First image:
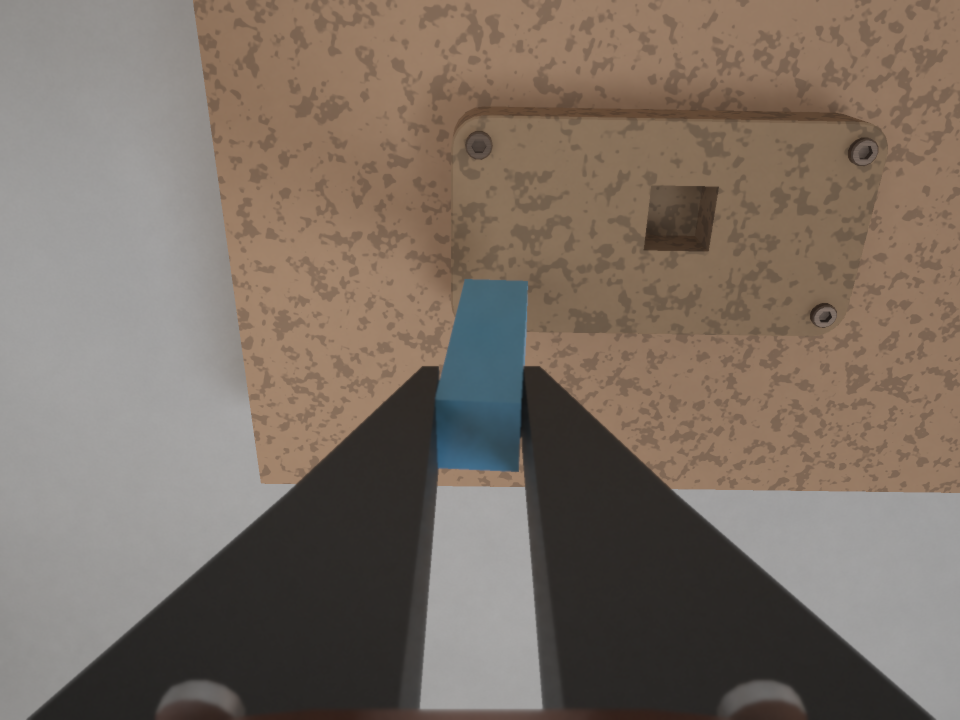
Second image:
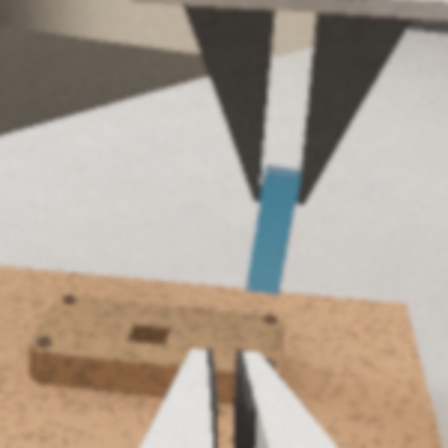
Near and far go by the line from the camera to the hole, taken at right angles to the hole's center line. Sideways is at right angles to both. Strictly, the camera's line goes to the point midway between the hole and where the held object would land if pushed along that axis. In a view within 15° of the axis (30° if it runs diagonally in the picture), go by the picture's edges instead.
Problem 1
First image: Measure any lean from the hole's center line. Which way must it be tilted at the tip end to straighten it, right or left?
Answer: left

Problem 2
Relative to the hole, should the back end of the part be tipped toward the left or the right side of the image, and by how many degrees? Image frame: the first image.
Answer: Toward the right side, 5 degrees

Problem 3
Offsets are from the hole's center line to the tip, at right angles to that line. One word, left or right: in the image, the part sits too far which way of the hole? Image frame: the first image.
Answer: left

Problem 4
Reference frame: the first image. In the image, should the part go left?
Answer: No

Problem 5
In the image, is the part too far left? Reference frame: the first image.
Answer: Yes
